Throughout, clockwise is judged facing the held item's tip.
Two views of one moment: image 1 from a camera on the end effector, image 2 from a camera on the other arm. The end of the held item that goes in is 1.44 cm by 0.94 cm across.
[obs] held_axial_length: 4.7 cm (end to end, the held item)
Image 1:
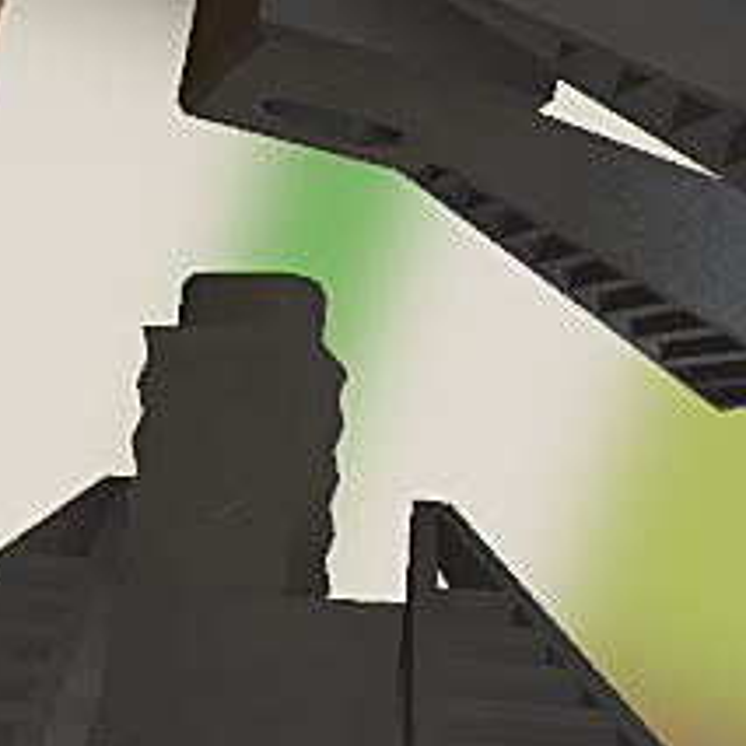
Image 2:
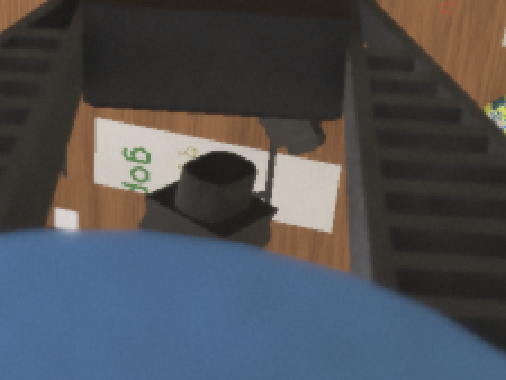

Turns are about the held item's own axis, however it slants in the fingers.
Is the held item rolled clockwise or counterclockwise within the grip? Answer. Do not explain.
Clockwise
